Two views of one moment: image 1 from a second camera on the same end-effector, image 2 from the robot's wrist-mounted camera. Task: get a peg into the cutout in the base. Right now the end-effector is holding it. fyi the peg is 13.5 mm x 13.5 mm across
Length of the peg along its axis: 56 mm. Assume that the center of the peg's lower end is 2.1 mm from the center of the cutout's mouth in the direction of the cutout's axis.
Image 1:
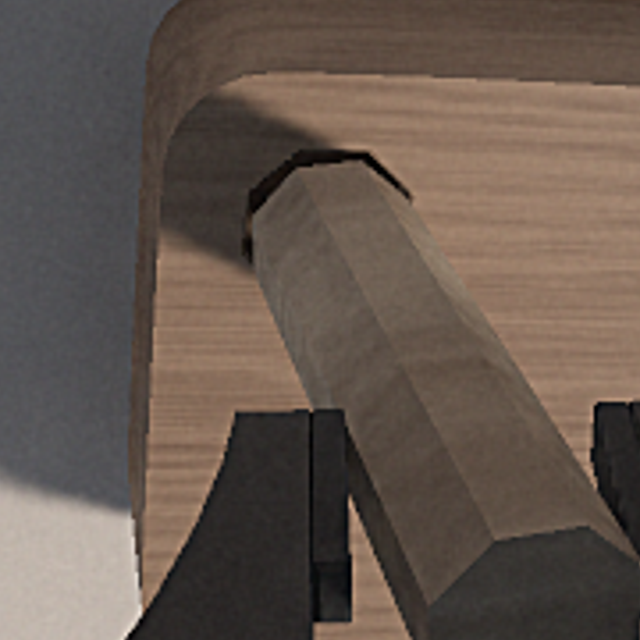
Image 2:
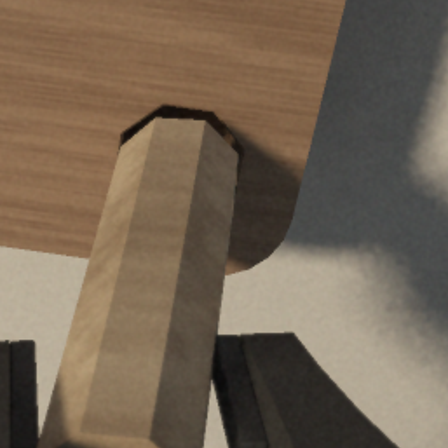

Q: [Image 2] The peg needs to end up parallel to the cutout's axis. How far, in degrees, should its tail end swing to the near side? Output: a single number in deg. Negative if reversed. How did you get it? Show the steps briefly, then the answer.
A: If it were straight, the peg would be seen about 25° from end-on
It's seen about 29° from end-on
Its tail end leans 29 - 25 = 4° to the far side, so its tip points to the near side
=> 4
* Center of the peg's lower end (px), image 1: x=331, y=237
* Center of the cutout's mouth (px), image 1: x=327, y=224
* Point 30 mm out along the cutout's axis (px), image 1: x=389, y=423
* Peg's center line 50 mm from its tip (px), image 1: x=509, y=572
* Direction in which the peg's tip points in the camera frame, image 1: [-0.21, -0.52, 0.83]
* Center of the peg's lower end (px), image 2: x=177, y=171
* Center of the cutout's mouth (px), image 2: x=178, y=164
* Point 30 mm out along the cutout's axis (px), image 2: x=172, y=292
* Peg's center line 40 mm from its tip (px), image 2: x=136, y=382
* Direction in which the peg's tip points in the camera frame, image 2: [0.20, -0.61, 0.77]
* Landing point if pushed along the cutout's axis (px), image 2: x=178, y=164
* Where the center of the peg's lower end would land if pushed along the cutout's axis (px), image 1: x=327, y=225

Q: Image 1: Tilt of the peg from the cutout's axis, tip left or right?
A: Left

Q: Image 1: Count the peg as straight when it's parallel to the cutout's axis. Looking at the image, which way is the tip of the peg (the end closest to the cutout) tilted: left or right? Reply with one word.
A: left
